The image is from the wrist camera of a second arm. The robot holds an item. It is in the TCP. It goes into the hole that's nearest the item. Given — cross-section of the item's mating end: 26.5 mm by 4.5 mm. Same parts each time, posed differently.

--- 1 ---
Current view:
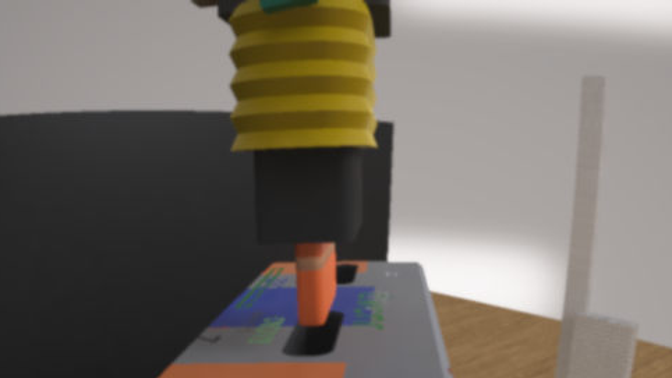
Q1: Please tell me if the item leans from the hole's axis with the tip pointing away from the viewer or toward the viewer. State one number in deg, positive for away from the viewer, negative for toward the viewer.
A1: 0
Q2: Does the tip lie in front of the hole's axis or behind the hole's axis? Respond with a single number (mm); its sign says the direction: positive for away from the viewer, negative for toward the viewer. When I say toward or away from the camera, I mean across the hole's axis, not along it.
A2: 0.9
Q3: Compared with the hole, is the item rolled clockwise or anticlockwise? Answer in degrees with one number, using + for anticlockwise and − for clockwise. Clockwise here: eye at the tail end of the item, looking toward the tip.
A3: 0
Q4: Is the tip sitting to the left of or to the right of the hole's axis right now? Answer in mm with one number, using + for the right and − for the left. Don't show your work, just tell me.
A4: 0.7
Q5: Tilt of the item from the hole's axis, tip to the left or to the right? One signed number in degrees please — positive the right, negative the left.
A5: 0
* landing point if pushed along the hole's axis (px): [319, 329]
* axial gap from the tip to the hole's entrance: 4.2 mm

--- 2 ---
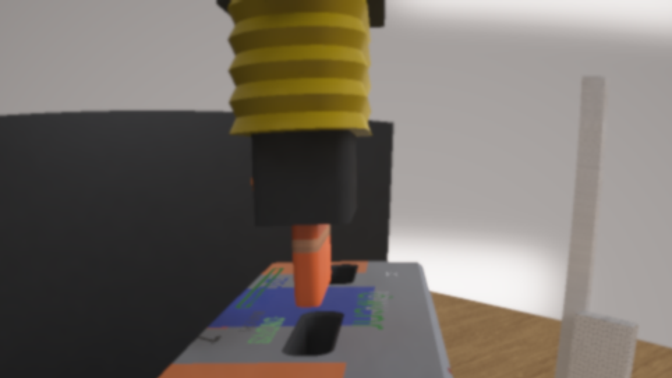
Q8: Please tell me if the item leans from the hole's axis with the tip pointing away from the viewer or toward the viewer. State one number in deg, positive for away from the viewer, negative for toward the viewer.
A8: 0
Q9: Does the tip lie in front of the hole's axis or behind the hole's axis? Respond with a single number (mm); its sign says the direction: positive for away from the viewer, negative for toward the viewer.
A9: 3.2
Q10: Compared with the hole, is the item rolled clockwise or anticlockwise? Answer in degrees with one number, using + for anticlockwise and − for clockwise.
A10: 1
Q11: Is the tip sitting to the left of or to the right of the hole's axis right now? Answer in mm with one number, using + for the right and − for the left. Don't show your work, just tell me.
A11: 0.0
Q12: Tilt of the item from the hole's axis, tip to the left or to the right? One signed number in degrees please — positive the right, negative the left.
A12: 0
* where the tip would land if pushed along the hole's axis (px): [315, 326]
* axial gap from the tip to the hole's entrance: 6.8 mm

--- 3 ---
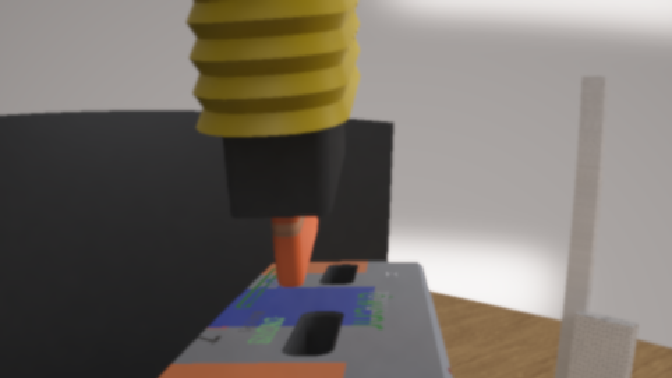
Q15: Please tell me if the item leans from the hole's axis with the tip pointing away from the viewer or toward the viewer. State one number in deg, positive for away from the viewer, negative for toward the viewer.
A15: 17
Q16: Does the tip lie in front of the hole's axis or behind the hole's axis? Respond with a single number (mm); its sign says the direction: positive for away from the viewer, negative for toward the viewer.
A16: 0.7
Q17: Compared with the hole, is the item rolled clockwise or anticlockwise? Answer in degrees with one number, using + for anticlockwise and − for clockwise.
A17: 0
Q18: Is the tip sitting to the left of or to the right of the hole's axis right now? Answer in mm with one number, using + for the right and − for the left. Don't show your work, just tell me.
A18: -2.5
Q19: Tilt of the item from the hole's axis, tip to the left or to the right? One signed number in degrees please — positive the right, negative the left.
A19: 2
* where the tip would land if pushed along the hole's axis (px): [302, 330]
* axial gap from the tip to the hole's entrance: 14.5 mm

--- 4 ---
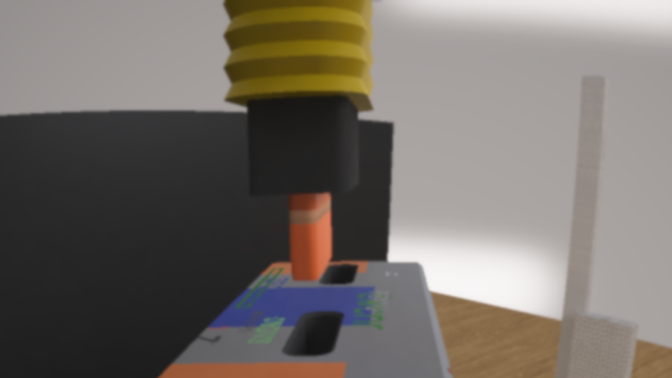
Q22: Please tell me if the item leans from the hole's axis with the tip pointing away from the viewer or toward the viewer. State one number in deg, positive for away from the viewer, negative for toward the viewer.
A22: 0
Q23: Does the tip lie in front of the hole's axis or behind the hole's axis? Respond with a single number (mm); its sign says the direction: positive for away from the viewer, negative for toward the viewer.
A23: 0.0
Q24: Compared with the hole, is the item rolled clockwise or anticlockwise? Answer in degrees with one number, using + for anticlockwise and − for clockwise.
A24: 0
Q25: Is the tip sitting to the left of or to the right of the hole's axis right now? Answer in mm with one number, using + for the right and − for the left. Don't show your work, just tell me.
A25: 0.0
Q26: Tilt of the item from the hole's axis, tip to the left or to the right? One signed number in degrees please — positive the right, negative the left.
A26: 0
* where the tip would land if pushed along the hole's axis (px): [315, 331]
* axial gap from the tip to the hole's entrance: 12.0 mm

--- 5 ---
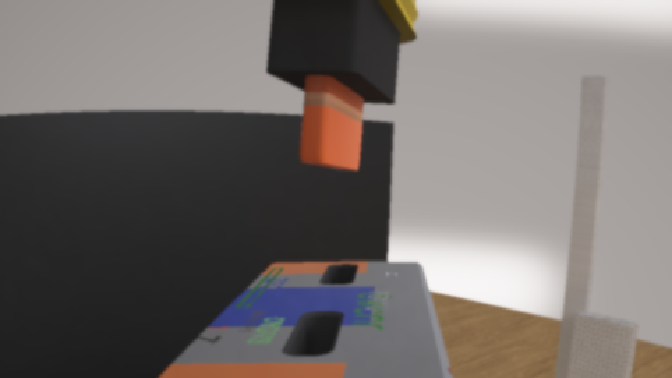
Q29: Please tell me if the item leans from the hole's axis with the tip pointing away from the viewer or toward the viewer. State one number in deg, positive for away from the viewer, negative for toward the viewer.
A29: -3
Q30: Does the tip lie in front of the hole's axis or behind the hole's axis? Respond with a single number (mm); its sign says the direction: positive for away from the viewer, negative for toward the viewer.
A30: 3.2
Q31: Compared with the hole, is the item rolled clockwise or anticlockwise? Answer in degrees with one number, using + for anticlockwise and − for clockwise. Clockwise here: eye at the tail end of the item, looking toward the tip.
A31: -11
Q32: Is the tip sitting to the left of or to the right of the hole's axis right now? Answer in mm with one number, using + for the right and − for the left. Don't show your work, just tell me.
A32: 3.8
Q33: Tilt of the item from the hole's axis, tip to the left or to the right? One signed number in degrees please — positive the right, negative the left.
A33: -5
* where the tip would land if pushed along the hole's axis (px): [335, 325]
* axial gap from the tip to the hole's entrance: 30.2 mm

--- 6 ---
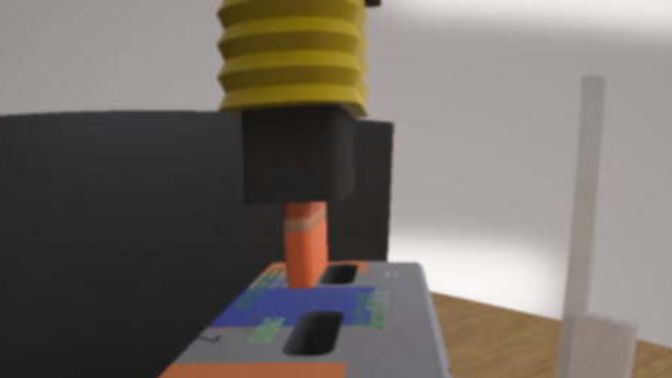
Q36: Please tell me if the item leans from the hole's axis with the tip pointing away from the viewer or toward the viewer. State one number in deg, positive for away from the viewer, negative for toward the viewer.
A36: 0
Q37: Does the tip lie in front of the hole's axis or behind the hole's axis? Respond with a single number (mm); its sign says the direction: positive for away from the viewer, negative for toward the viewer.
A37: 0.5
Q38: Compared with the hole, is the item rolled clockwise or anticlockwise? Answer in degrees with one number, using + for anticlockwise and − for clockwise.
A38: 0
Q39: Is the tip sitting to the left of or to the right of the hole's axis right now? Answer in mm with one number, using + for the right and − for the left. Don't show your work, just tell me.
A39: -0.9
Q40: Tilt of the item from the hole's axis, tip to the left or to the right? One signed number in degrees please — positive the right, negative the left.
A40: 0
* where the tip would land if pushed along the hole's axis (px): [311, 330]
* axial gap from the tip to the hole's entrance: 10.6 mm

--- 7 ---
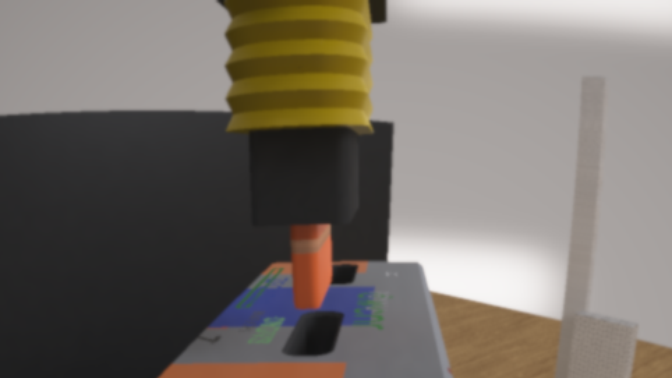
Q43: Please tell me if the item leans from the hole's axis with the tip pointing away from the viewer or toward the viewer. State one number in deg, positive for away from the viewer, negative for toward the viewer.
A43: 0
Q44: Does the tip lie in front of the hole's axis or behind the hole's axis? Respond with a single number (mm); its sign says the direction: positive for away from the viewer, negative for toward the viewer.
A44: 0.3
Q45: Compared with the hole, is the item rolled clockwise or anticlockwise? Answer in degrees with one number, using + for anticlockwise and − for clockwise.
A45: 0
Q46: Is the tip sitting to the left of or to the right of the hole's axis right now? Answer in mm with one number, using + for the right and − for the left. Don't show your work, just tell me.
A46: 0.0
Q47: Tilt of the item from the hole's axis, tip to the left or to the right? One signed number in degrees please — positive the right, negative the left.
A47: 0
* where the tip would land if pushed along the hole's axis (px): [316, 330]
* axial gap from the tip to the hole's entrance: 7.2 mm

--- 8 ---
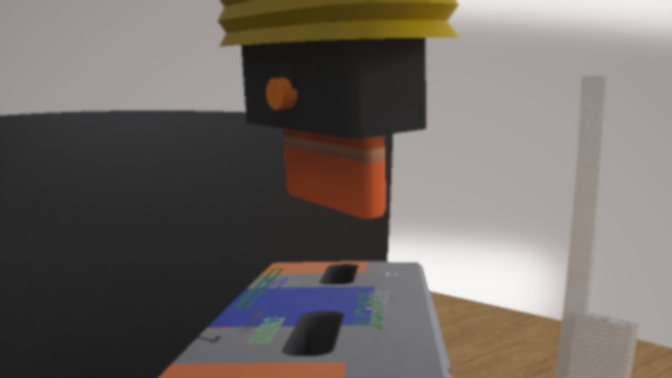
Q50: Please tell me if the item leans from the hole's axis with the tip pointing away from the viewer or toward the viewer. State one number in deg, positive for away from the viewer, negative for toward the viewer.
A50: 11
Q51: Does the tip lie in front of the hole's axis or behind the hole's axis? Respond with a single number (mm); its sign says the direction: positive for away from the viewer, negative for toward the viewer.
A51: 0.4
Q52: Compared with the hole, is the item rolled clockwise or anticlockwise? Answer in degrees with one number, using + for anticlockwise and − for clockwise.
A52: 40
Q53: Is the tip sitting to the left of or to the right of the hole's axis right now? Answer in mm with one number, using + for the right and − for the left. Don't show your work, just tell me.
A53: 3.8
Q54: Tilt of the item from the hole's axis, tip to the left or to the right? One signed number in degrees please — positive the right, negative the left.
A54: 2
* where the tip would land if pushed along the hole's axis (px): [336, 329]
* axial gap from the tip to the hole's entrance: 23.6 mm
